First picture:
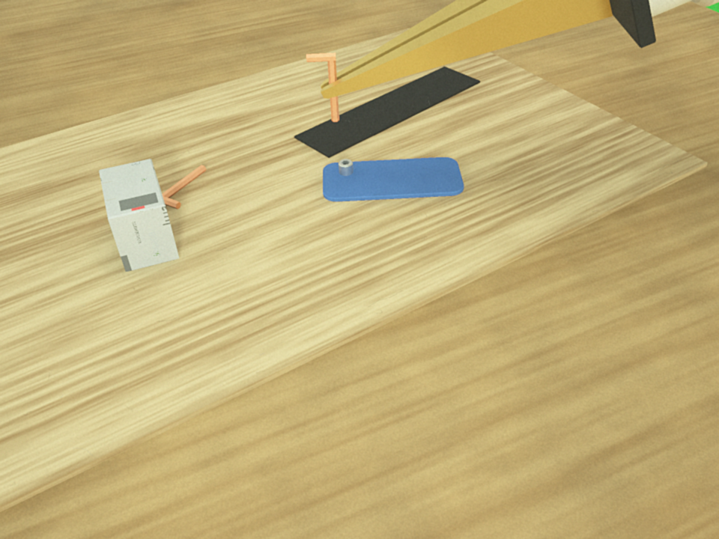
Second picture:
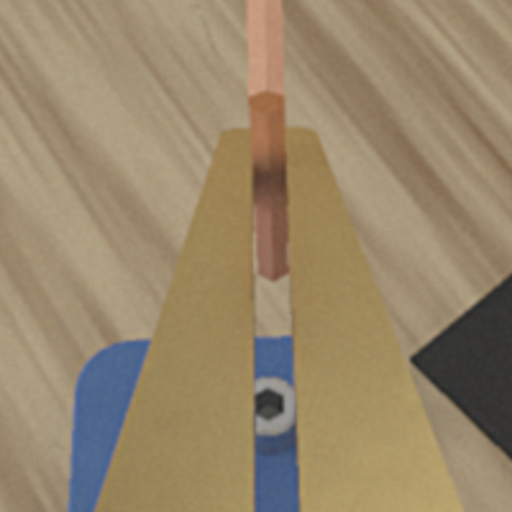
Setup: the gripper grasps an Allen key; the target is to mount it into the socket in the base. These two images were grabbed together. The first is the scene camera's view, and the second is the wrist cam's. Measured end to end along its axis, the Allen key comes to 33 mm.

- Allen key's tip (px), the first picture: (335, 120)
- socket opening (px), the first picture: (345, 162)
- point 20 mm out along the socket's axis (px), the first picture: (343, 126)
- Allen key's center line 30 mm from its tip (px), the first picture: (331, 59)
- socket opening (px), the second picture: (268, 404)
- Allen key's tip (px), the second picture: (272, 267)
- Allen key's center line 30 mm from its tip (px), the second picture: (266, 93)
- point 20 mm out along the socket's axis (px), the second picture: (265, 313)
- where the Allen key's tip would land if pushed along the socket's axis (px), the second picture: (275, 373)
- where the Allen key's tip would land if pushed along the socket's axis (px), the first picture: (337, 161)

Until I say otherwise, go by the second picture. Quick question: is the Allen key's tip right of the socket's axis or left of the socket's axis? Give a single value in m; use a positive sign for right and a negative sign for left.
+0.001
